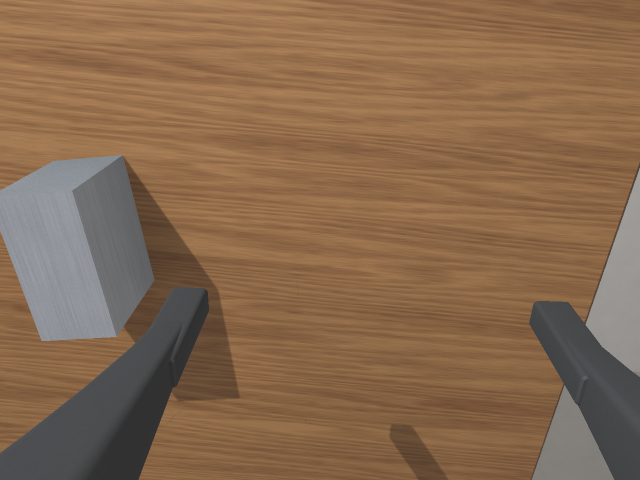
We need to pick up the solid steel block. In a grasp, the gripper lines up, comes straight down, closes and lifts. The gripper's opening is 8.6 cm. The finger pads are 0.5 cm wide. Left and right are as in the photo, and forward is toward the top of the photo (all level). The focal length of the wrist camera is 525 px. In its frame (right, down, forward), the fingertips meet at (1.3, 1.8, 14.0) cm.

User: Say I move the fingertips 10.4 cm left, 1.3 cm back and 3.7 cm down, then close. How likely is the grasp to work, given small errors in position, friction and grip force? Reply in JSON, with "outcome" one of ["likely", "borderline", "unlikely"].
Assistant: {"outcome": "borderline"}

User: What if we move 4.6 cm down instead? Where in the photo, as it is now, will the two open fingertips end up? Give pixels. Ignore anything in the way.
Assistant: (239, 231) and (486, 240)

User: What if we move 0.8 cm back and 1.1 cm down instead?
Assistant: (219, 305) and (513, 316)

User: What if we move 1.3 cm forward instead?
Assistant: (204, 256) and (539, 269)

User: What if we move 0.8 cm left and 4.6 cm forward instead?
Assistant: (157, 130) and (528, 141)

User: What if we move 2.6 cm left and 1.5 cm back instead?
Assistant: (123, 344) and (428, 357)

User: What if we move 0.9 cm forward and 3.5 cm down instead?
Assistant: (231, 220) and (499, 229)

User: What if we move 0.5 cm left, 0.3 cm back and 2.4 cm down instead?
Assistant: (211, 267) and (486, 277)
